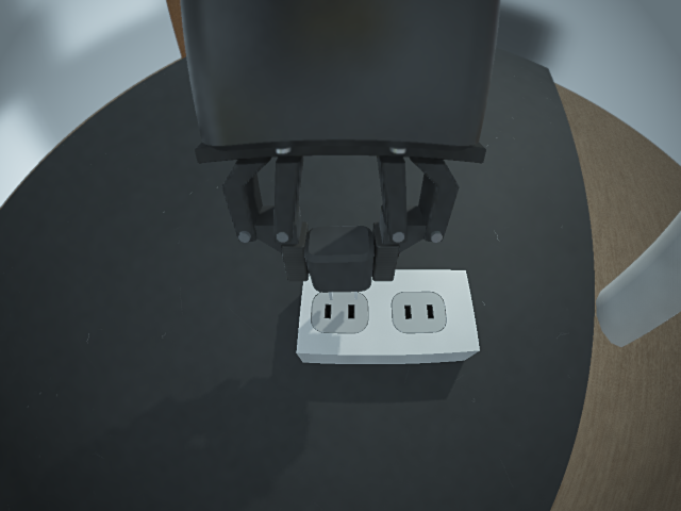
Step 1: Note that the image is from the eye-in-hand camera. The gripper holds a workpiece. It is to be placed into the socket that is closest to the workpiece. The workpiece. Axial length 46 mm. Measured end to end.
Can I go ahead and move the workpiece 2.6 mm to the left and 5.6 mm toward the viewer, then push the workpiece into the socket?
Yes. It's already straight, so go ahead.
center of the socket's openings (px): [339, 311]
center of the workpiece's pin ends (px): [343, 294]
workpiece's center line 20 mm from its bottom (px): [341, 275]
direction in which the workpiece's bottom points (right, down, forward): [0.05, 0.57, 0.82]
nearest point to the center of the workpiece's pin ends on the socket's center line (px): [339, 304]
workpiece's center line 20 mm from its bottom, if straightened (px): [343, 276]
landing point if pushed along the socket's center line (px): [343, 301]
